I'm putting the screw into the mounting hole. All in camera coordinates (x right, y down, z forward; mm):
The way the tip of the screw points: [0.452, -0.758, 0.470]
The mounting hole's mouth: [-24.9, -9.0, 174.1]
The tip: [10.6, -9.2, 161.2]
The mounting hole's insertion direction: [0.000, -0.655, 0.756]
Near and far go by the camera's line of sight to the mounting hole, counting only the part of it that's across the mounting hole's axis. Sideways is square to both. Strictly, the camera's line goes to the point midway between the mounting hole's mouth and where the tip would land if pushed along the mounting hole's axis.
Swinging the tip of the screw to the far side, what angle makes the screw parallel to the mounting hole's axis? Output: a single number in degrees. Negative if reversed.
+19
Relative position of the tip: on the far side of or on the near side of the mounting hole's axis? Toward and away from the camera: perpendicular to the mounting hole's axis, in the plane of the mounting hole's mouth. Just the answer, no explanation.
near side
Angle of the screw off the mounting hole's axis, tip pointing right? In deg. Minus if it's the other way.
+26
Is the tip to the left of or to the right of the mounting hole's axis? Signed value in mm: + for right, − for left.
+34.8
